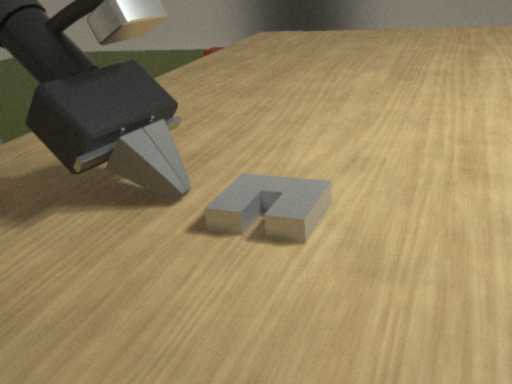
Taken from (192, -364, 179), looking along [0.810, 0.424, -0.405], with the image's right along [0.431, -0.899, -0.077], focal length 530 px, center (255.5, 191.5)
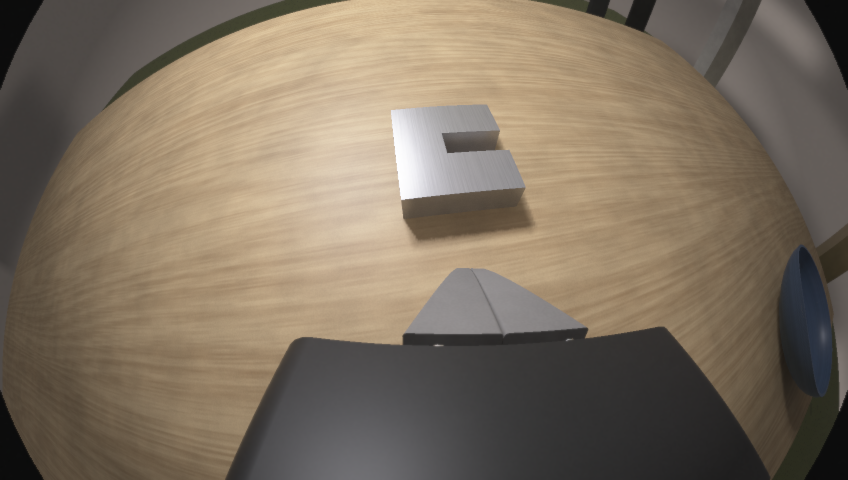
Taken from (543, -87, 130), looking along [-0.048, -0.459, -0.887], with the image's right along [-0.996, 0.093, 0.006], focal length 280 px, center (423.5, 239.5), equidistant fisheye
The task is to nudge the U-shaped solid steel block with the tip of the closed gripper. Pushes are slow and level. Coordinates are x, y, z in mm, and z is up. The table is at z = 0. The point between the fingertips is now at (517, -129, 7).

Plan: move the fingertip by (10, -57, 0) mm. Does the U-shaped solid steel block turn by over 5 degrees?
Yes.

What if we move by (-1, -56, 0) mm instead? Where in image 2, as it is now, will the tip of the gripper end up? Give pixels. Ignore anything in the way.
(453, 183)
